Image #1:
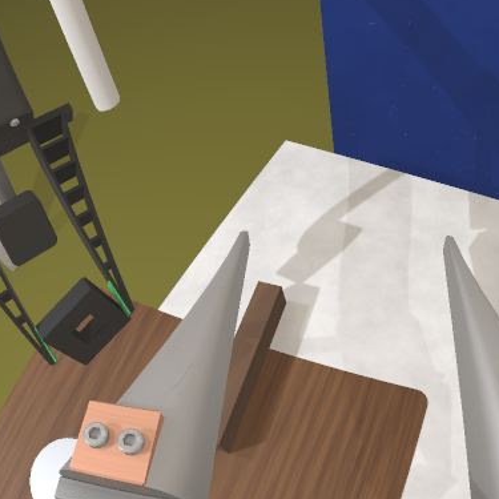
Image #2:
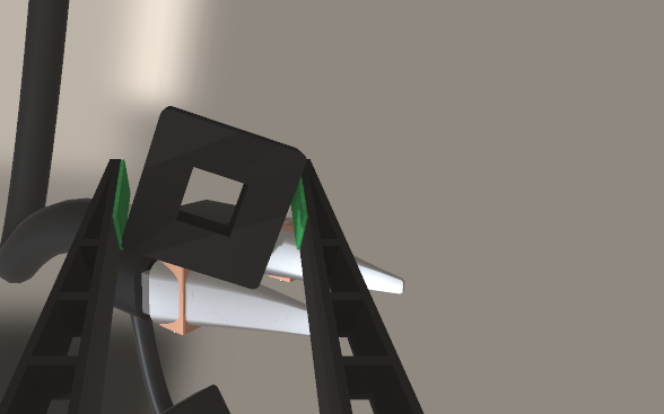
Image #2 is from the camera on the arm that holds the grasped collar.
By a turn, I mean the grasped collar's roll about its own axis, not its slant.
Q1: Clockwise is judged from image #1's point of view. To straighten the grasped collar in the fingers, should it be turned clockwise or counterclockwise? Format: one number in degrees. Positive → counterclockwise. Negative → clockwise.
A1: -18
